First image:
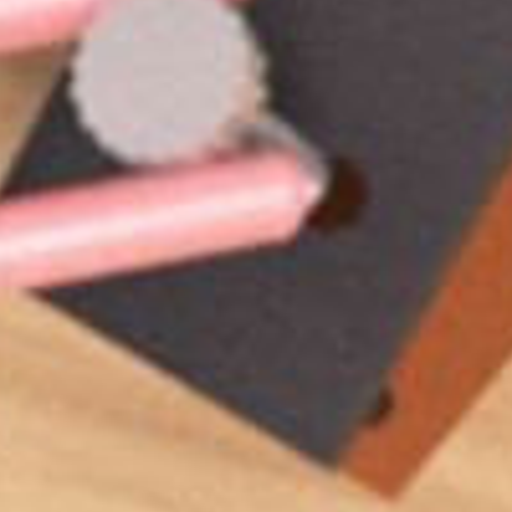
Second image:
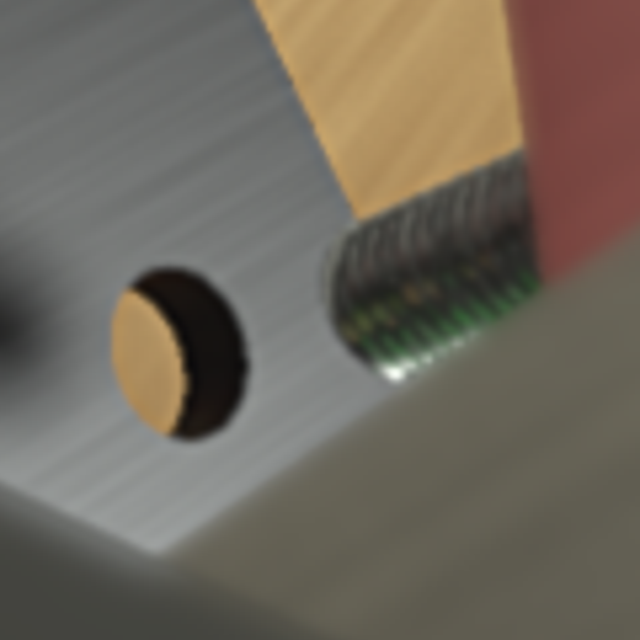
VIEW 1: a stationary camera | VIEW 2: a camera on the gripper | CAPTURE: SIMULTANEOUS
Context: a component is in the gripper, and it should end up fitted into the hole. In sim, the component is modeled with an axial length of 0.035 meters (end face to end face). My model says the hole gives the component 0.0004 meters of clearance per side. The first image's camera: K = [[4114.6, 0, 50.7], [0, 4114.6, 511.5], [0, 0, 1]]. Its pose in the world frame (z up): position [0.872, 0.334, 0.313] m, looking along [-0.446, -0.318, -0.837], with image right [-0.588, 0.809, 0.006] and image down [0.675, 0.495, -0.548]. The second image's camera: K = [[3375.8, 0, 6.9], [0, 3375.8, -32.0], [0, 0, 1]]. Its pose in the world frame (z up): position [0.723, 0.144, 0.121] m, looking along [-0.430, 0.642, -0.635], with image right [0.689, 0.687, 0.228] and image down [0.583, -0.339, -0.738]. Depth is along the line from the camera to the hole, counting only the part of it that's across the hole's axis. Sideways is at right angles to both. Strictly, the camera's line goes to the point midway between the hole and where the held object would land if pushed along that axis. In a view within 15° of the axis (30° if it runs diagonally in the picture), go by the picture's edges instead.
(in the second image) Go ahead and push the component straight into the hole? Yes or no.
No. Tilt the component's back end 4° down in the image and 5° away from the camera, pivoting on its tip. Then slide it straight in.
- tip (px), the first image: [292, 178]
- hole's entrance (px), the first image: [330, 193]
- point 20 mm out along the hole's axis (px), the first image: [262, 164]
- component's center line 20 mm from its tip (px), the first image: [219, 118]
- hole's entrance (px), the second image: [181, 353]
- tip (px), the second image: [385, 298]
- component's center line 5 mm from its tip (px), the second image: [471, 263]
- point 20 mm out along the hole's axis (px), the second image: [555, 251]
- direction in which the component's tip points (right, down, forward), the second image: [-0.50, 0.32, 0.81]
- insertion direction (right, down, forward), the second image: [-0.59, 0.26, 0.77]
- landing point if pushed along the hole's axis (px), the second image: [182, 353]
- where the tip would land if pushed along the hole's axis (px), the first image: [330, 194]
